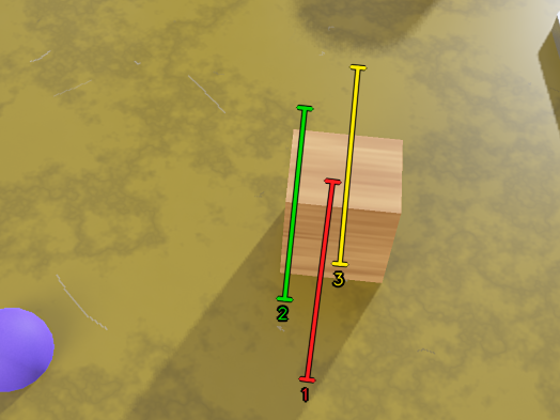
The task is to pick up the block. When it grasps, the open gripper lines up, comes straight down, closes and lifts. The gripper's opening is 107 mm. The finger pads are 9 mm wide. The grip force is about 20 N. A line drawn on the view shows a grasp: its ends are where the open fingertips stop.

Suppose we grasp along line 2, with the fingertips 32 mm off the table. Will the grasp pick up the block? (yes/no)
yes
